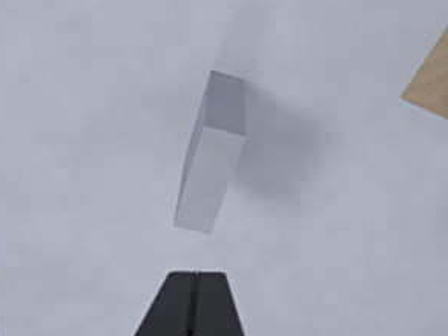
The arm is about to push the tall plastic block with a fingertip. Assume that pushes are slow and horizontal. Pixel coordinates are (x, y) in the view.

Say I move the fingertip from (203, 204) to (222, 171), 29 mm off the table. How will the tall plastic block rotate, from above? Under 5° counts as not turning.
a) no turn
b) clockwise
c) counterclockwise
c
